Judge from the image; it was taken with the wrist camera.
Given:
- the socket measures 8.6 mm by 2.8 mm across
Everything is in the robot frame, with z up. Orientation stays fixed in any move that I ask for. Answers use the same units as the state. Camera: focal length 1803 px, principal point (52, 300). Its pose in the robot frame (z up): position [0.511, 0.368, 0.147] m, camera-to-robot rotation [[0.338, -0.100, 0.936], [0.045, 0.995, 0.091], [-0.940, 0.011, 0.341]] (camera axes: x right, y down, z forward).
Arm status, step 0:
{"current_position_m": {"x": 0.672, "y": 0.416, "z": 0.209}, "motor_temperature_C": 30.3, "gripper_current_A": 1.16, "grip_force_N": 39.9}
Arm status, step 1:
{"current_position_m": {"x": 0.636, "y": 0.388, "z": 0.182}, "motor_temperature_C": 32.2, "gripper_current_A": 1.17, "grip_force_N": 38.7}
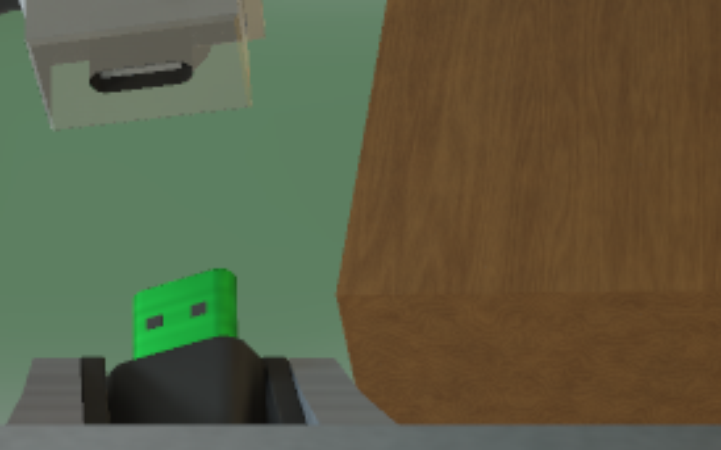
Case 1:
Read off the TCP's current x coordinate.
0.636 m

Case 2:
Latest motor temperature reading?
32.2 C

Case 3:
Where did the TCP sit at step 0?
{"x": 0.672, "y": 0.416, "z": 0.209}
